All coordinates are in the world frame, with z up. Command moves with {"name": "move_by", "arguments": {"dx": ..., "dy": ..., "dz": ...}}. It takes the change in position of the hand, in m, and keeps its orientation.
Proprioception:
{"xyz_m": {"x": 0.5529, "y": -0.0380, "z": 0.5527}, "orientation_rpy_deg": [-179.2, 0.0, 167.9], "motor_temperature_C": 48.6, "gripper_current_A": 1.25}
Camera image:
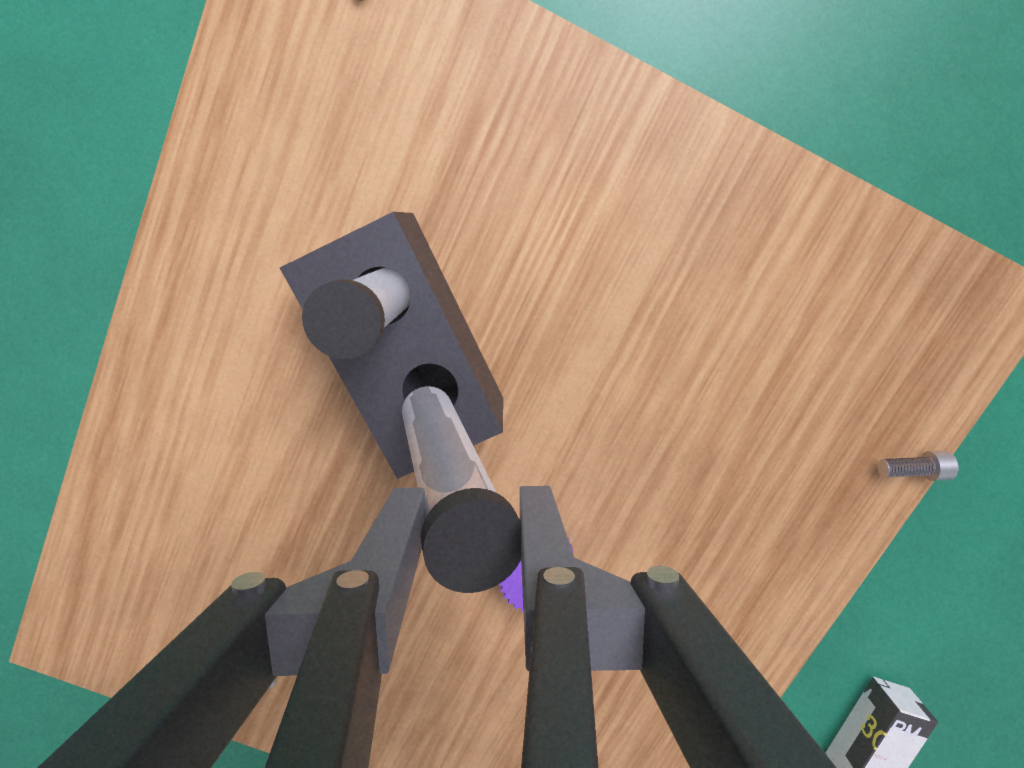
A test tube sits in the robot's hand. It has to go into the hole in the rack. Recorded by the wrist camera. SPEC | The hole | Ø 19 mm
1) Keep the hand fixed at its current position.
{"name": "move_by", "arguments": {"dx": 0.0000, "dy": 0.0000, "dz": 0.0000}}

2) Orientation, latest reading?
[-179.2, 0.0, 167.9]
